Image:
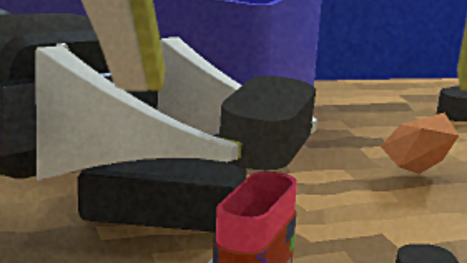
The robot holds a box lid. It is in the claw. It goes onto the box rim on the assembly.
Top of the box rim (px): [258, 193]
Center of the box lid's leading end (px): [266, 143]
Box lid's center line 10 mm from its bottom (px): [270, 108]
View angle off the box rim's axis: 67°
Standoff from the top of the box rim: 11.2 mm
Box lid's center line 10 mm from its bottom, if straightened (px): [268, 107]
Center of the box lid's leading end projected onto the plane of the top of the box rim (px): [263, 181]
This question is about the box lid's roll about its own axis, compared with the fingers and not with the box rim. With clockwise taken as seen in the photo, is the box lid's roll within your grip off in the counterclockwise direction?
Yes
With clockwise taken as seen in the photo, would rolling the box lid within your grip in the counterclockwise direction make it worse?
Yes
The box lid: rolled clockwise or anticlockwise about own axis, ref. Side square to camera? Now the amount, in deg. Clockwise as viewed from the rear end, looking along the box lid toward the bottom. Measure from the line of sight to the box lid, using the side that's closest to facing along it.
Clockwise, 13°
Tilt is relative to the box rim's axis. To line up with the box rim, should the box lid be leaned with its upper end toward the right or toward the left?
Its upper end should be leaned toward the left.
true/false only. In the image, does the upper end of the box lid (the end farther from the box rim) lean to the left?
false
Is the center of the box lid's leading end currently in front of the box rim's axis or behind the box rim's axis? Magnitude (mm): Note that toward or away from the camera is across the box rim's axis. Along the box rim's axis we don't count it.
Behind, 9.3 mm
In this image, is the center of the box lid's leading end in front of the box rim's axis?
No
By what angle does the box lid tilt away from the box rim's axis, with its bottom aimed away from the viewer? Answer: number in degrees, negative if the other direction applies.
1
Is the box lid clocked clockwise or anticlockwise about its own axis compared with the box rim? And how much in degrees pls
Anticlockwise, 4°
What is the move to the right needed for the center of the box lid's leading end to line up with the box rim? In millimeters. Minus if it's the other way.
-1.2
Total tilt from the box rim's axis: 2°
